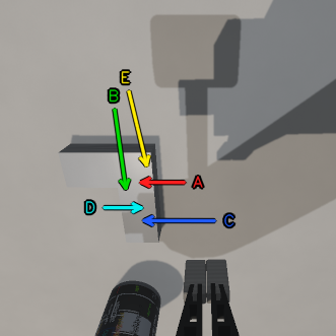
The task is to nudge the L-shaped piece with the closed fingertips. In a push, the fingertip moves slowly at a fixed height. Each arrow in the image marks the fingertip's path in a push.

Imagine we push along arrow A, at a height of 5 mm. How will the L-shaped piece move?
It slides along with almost no turn.
